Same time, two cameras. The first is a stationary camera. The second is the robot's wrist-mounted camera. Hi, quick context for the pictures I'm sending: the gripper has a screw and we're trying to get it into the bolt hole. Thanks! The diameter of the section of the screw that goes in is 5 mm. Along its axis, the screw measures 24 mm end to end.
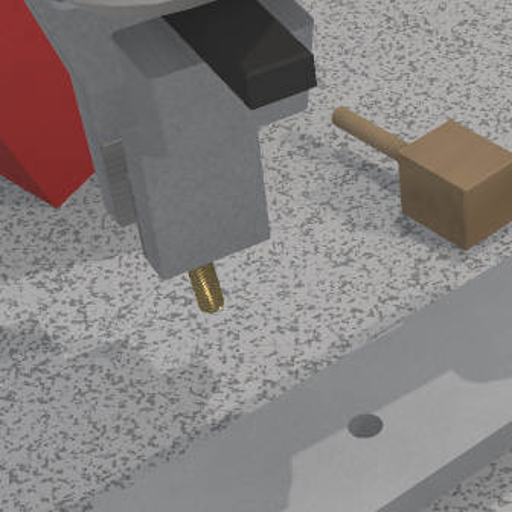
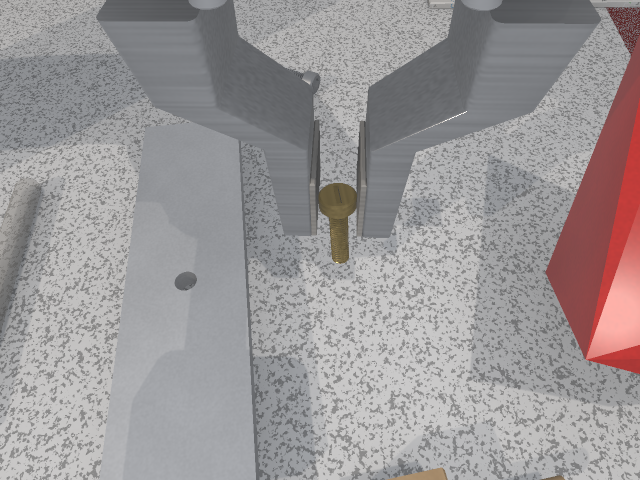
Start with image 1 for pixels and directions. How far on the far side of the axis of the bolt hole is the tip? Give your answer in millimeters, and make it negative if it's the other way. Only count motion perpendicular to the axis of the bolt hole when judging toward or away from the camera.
37
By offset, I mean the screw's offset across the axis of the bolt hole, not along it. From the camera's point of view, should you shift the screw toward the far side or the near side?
The near side
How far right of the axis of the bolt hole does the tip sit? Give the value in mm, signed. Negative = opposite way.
-24
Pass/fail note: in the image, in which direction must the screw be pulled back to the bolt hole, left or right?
Right
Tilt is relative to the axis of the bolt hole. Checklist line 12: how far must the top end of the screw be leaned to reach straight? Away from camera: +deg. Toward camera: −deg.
5.1°
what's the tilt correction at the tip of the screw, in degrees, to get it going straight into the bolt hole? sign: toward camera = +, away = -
+5.1°
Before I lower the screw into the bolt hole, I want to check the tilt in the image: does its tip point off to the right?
Yes
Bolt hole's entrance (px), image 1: (365, 426)
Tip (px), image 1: (211, 304)
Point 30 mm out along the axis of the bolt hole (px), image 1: (350, 293)
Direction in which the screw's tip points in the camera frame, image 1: [0.06, 0.61, 0.79]
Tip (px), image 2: (340, 257)
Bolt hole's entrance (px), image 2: (185, 280)
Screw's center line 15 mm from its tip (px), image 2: (338, 220)
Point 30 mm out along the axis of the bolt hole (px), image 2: (152, 212)
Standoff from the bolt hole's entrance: 1 mm
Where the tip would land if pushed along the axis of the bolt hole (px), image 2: (340, 260)
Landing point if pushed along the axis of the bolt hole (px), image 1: (212, 310)
